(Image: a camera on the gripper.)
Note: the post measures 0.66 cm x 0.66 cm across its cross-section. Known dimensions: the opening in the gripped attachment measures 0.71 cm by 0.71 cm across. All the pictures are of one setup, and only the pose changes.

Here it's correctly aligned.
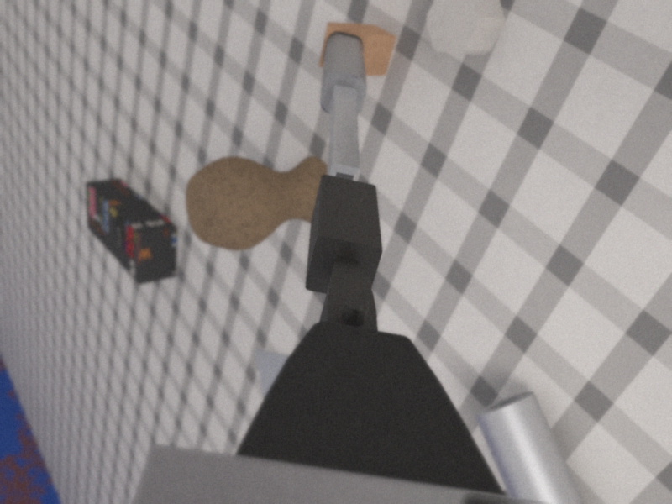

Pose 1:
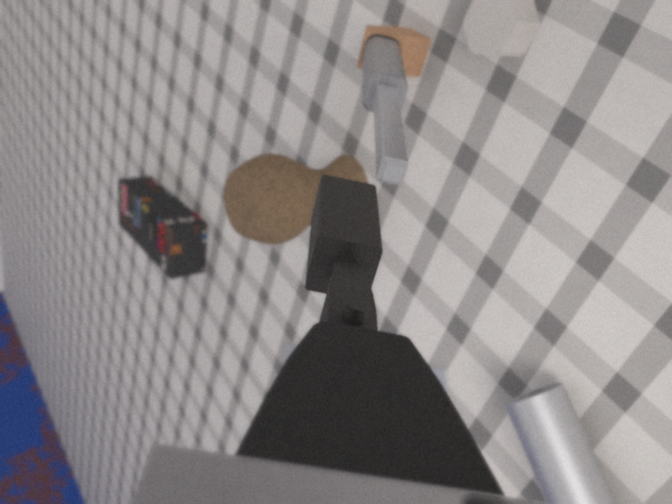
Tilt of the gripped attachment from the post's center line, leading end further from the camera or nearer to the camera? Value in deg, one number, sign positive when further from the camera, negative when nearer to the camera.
0
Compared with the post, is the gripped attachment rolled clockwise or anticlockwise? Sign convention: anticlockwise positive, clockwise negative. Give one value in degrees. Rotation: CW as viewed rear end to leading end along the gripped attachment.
0
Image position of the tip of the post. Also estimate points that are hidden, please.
[392, 173]
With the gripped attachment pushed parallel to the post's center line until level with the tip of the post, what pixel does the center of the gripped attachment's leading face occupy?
[345, 164]
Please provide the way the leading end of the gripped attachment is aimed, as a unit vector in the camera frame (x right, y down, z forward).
[0.00, -0.53, 0.85]

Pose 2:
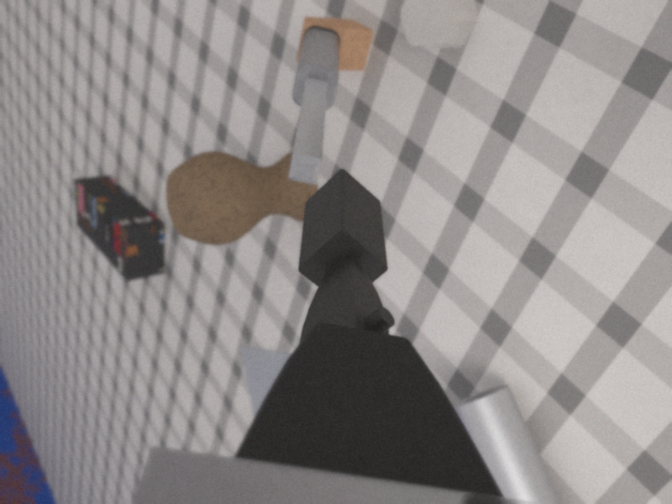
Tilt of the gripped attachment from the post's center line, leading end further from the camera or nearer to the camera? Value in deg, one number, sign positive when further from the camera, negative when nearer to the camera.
0
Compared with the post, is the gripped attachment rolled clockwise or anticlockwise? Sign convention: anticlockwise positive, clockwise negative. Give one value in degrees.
-31
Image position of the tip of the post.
[304, 171]
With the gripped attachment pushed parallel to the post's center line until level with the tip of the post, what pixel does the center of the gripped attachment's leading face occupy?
[342, 177]
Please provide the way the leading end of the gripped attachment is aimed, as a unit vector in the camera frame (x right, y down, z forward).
[0.00, -0.54, 0.84]

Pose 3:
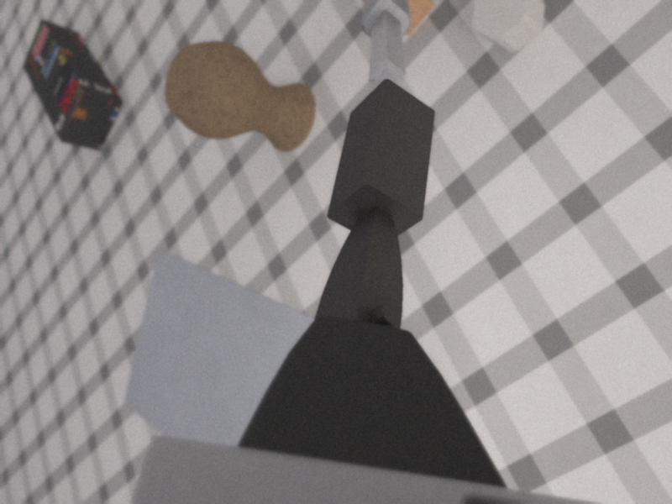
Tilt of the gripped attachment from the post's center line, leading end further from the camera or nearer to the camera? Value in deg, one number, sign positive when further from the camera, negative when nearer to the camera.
-23
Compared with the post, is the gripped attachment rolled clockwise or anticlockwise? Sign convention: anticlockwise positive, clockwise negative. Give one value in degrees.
1
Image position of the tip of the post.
[387, 79]
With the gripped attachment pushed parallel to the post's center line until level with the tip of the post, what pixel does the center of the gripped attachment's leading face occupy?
[390, 62]
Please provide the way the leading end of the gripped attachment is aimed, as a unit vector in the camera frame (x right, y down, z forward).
[0.16, -0.81, 0.56]

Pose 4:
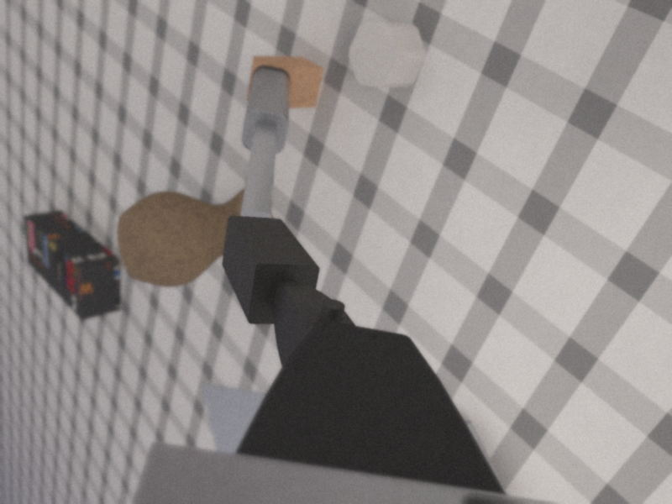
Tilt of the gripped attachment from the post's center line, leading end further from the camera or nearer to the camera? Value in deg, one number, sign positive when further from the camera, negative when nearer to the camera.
9
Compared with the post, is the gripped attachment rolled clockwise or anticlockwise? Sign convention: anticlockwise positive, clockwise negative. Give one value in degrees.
0
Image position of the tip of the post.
[254, 227]
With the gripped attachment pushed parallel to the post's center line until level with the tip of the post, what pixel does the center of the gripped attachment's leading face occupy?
[253, 227]
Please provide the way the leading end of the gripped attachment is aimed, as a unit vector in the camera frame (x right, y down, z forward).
[-0.35, -0.38, 0.85]

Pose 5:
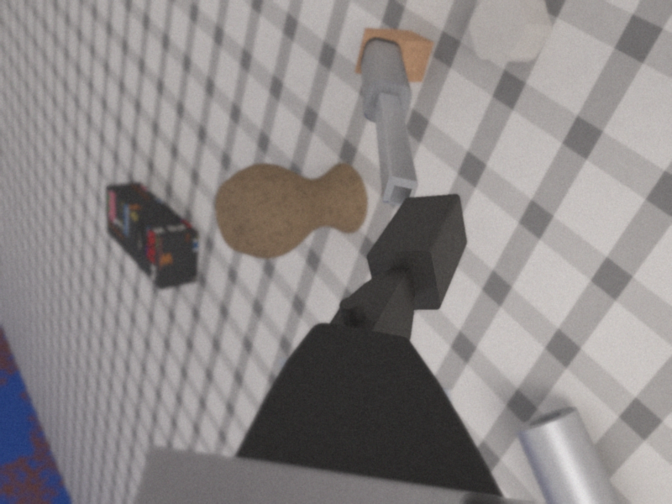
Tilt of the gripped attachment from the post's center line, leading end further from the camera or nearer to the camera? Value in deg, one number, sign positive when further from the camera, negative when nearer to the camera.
7
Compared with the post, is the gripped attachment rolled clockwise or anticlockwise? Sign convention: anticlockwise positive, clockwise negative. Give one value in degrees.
27
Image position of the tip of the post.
[400, 195]
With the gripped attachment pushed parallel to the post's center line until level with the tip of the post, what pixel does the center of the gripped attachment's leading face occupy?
[432, 202]
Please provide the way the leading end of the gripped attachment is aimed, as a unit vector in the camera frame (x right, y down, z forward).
[0.35, -0.46, 0.81]

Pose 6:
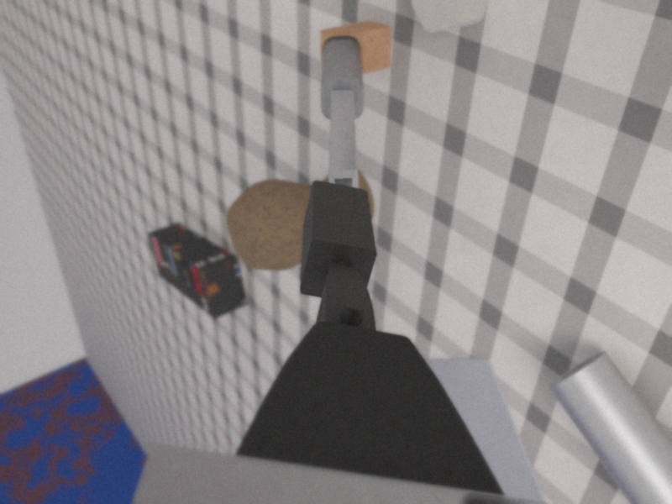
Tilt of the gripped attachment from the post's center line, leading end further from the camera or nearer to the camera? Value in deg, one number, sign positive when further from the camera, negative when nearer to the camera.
1
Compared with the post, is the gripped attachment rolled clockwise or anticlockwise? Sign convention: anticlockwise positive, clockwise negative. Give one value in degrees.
-14
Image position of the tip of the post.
[343, 186]
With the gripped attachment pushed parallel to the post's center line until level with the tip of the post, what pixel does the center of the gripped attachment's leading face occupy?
[335, 186]
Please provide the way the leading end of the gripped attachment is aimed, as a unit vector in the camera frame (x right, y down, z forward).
[-0.03, -0.51, 0.86]

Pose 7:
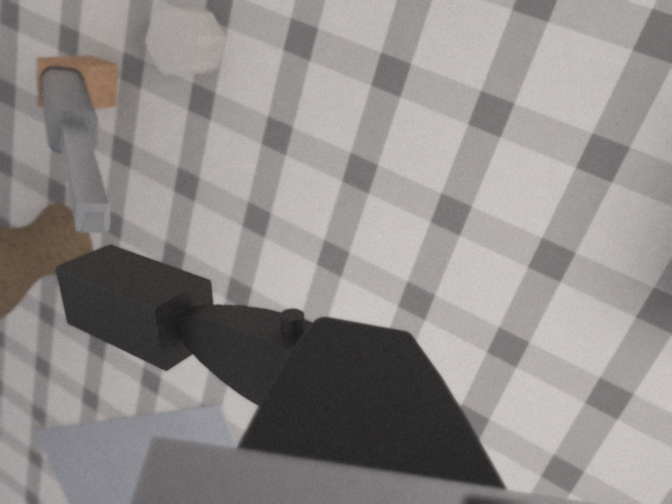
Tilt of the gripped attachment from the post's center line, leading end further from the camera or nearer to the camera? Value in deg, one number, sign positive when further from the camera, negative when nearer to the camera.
4
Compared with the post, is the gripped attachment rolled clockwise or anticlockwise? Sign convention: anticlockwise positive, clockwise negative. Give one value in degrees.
9
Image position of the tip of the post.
[93, 220]
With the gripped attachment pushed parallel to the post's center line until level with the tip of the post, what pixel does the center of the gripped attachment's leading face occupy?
[79, 229]
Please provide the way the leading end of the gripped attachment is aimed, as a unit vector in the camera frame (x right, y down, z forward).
[-0.83, -0.24, 0.50]
